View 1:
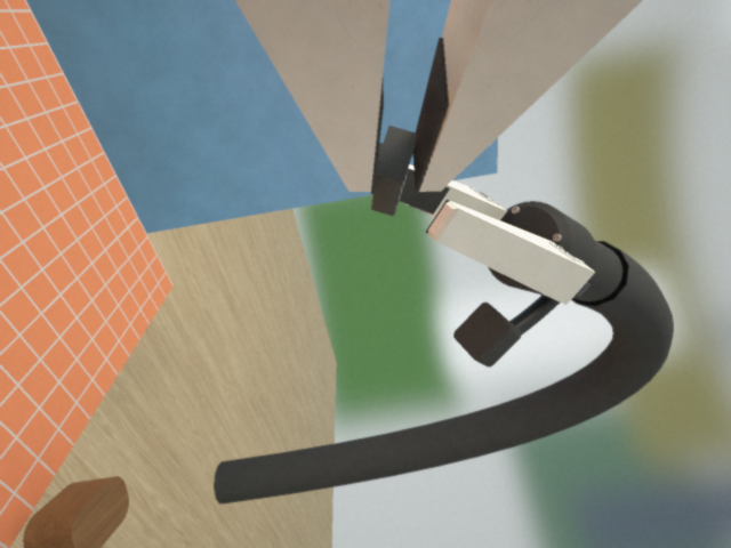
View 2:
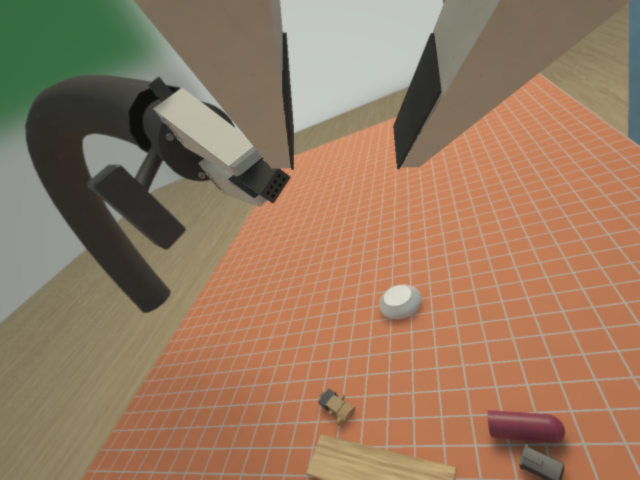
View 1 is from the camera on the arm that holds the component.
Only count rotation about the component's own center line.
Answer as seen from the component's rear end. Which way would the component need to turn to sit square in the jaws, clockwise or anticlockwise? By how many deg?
18° anticlockwise
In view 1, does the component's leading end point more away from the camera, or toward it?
Away
